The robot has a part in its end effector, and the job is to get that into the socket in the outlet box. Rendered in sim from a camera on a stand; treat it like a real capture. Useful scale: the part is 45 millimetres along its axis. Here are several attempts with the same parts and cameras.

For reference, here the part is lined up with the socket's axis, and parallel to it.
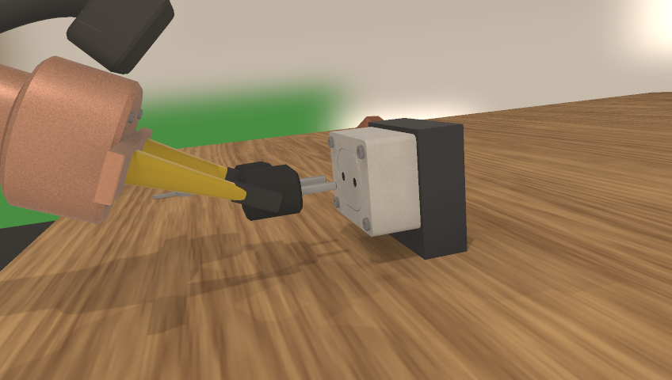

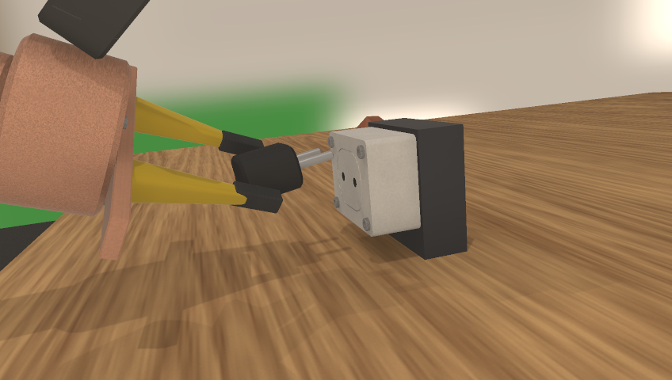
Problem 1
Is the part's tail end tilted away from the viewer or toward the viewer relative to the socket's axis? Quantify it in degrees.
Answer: 2.2 deg toward
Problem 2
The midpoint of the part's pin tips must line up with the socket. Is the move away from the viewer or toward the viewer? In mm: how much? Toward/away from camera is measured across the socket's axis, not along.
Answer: 3.2 mm away

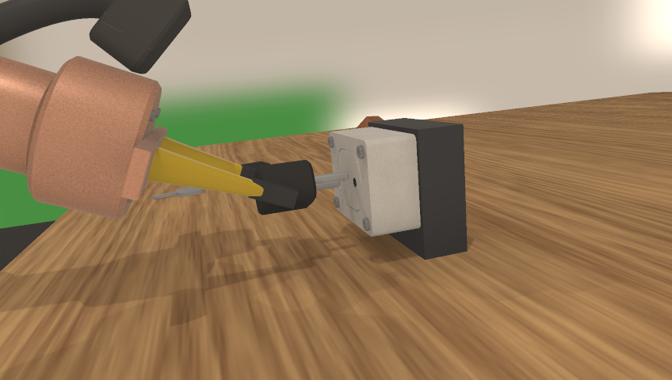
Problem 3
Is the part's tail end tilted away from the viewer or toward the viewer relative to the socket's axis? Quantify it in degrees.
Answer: 0.0 deg
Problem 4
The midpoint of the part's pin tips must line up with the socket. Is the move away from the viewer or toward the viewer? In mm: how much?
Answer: 3.8 mm toward

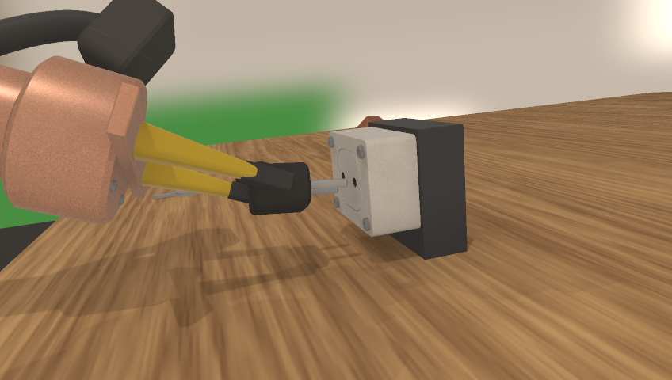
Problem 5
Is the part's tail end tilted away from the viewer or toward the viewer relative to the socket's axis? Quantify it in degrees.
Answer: 1.5 deg away
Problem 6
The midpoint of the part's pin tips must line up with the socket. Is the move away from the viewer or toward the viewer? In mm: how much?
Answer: 9.0 mm away

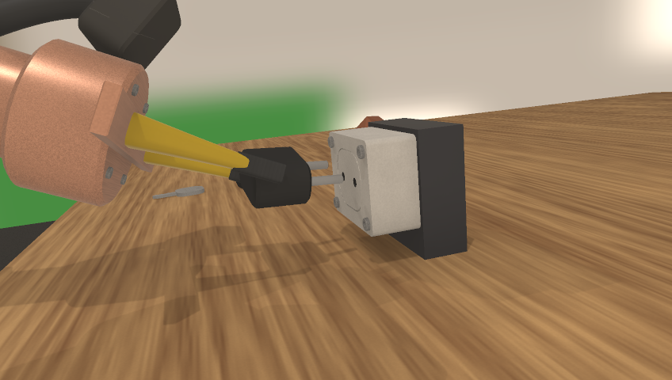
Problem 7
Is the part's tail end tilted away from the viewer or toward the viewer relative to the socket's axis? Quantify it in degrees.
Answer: 8.1 deg toward
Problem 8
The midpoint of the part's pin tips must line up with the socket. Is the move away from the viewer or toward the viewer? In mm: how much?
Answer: 1.9 mm away

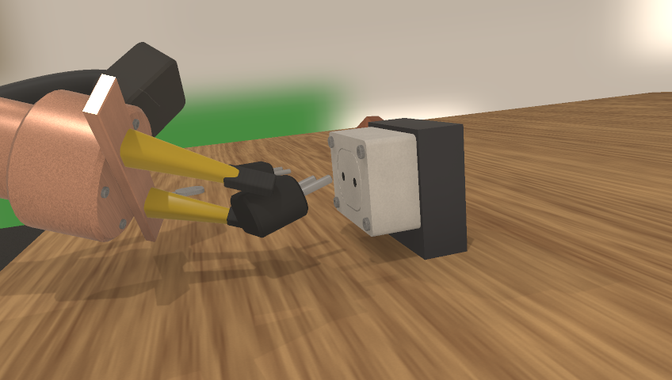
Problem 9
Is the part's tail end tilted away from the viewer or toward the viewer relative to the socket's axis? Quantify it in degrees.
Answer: 10.1 deg toward
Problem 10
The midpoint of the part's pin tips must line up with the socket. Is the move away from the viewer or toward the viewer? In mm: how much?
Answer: 0.8 mm toward

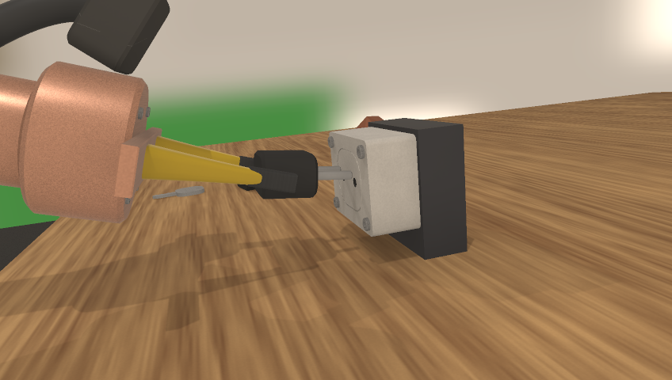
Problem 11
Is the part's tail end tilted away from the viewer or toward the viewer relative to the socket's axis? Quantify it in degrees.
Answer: 1.4 deg toward
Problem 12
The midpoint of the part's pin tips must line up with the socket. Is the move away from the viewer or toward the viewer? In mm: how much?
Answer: 1.0 mm away
